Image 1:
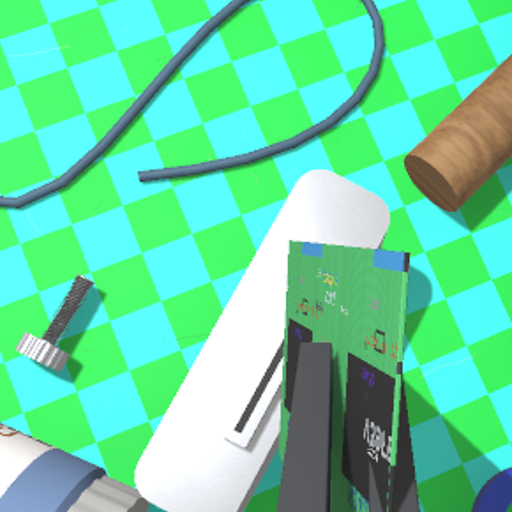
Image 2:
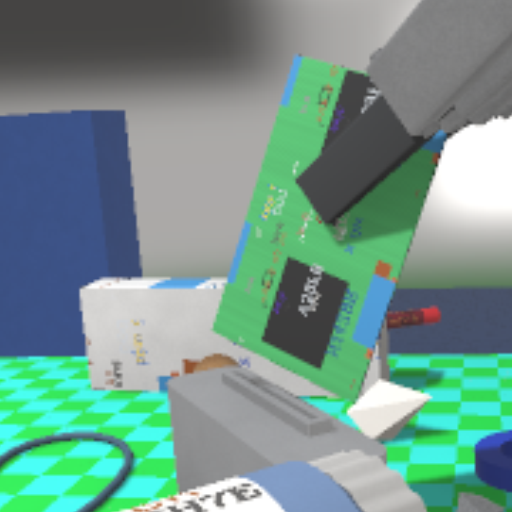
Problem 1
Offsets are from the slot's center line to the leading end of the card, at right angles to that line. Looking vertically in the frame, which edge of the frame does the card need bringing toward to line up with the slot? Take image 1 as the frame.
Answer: The top edge
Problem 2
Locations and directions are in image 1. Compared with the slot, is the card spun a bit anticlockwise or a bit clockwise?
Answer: anticlockwise
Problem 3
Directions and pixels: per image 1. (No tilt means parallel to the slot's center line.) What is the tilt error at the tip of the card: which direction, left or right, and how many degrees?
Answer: Left, 12°
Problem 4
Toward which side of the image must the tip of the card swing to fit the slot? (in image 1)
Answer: Right
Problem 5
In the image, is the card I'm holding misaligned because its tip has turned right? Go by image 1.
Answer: No
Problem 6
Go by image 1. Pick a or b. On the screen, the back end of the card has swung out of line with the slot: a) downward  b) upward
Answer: a
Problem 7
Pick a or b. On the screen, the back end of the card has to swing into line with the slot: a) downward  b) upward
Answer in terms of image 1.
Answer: b
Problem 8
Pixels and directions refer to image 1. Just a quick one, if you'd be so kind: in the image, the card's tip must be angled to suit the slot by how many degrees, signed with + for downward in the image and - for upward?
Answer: +17°
